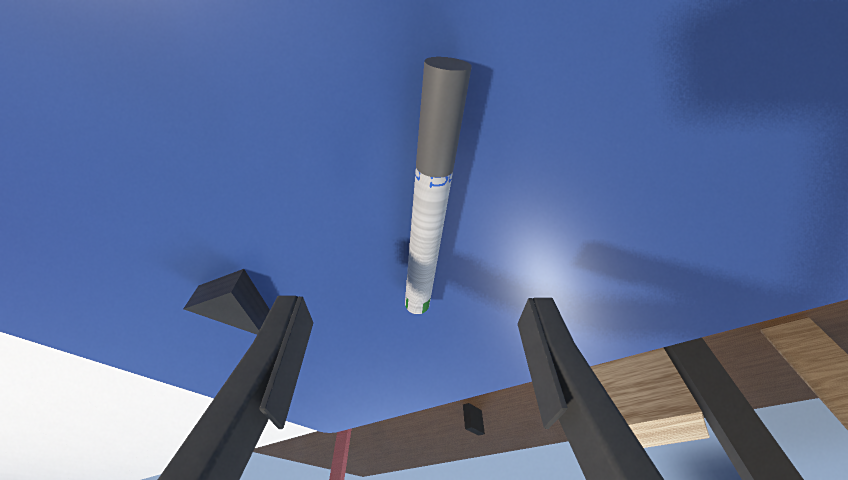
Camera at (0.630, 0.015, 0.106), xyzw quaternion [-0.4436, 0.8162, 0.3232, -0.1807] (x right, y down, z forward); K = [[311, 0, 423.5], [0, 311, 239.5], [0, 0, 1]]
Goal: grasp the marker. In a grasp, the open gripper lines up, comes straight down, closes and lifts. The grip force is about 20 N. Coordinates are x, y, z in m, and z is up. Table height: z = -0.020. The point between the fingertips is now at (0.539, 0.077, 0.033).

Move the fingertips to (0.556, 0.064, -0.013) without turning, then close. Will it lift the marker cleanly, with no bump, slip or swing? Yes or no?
Yes

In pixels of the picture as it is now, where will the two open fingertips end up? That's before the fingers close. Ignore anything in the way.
(325, 201) and (511, 204)

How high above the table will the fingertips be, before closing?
0.007 m
